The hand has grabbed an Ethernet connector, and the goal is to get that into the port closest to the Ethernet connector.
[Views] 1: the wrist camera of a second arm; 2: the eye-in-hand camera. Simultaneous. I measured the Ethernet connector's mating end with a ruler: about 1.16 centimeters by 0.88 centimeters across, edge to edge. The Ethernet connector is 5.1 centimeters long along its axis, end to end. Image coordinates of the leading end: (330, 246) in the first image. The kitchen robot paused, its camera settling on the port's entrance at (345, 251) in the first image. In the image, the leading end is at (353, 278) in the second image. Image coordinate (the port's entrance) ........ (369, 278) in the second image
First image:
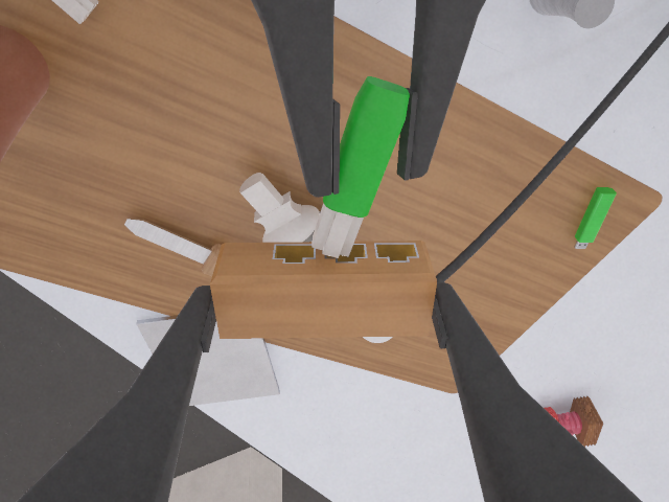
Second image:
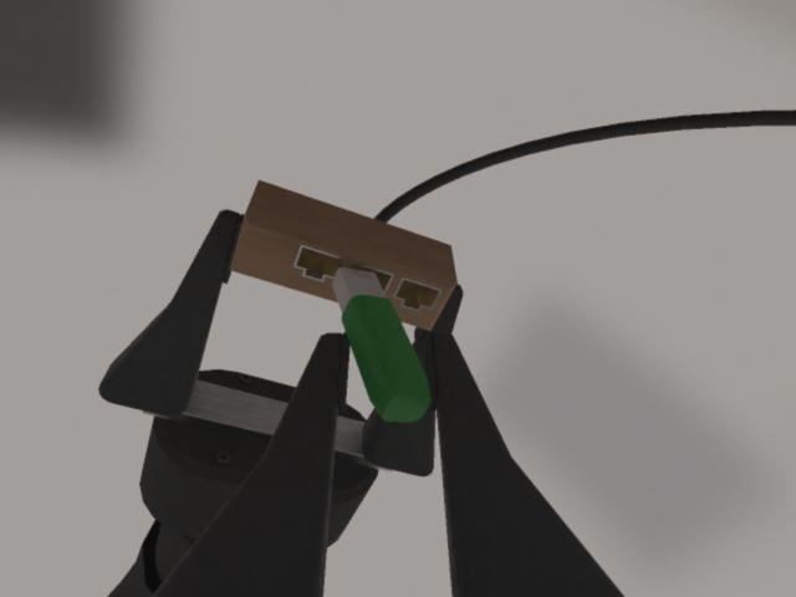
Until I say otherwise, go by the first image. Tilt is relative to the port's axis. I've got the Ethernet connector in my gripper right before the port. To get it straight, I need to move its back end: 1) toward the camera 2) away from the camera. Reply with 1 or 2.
1

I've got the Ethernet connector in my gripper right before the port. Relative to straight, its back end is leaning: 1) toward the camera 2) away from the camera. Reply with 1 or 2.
2
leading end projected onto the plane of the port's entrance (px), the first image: (330, 252)

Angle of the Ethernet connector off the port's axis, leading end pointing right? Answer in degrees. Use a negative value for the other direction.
-17
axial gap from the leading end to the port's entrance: 2 mm
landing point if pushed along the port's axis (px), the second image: (353, 274)
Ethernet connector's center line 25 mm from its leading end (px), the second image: (376, 334)
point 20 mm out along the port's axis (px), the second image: (367, 319)
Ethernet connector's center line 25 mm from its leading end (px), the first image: (355, 175)
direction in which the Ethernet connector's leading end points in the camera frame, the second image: [-0.30, -0.63, 0.72]
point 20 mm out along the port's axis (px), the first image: (346, 194)

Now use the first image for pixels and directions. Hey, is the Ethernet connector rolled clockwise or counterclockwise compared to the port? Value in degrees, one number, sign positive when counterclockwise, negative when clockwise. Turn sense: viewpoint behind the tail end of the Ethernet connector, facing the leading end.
-2

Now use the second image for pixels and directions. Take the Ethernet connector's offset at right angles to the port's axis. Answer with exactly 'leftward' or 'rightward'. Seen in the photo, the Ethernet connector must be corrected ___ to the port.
rightward

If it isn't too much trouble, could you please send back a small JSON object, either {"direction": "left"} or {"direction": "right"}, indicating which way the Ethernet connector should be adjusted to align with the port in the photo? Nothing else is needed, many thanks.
{"direction": "right"}
